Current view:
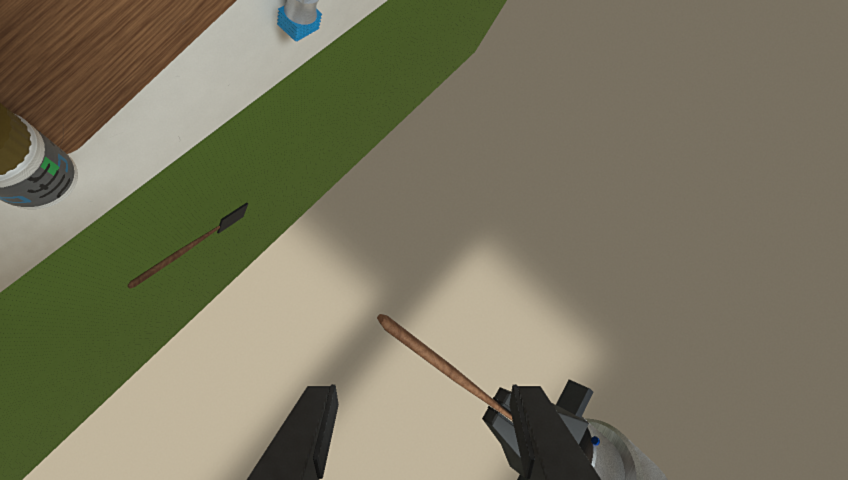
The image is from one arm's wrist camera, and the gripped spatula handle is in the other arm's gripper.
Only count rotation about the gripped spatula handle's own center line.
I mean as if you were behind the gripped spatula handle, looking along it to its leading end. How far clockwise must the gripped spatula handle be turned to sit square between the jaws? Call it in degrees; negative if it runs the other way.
15
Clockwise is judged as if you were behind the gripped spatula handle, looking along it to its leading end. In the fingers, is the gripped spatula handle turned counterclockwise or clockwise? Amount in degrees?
Counterclockwise, 15°
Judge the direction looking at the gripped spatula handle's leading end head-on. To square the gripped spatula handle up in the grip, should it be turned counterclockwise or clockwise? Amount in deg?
Counterclockwise, 15°
